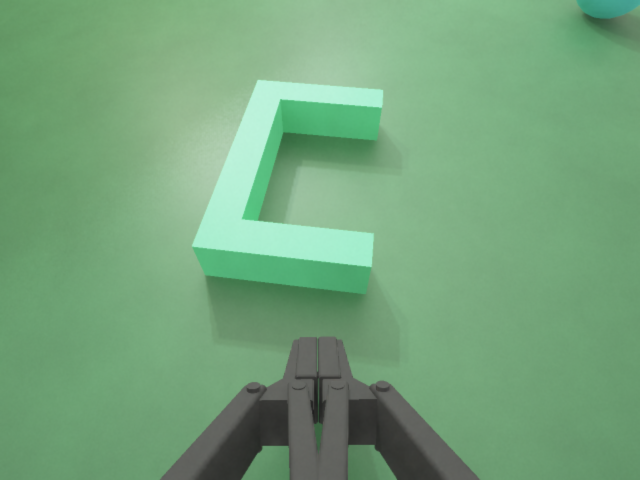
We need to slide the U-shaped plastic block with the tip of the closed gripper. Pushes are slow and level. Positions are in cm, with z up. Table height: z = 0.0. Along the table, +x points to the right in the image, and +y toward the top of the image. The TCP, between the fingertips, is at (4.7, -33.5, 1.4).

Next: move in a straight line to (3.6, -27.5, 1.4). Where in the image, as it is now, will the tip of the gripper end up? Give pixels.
(298, 245)

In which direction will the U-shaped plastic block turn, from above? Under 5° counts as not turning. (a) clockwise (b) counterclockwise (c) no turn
c
